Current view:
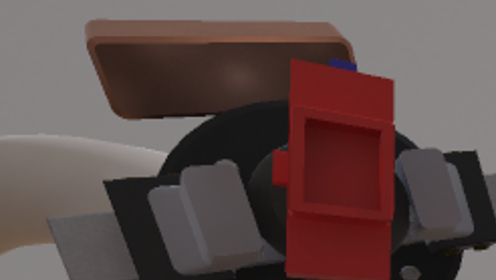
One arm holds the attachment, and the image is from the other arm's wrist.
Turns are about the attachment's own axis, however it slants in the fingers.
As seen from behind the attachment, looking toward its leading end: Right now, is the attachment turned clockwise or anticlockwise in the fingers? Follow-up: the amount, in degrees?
anticlockwise, 16 degrees
